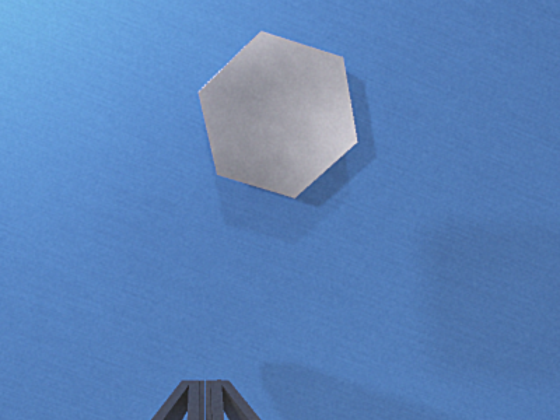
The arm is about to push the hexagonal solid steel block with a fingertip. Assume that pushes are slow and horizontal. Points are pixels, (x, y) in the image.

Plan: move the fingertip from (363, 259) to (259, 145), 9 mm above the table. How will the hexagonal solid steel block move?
It slides, and turns clockwise by about 35° (seen from above).
